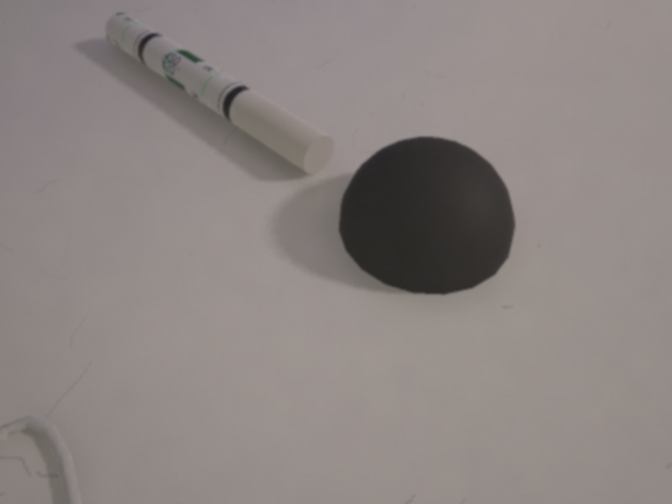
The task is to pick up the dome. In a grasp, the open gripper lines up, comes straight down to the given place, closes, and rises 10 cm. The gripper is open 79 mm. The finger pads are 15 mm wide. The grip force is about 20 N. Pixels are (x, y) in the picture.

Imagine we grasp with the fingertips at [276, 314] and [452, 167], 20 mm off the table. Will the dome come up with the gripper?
No
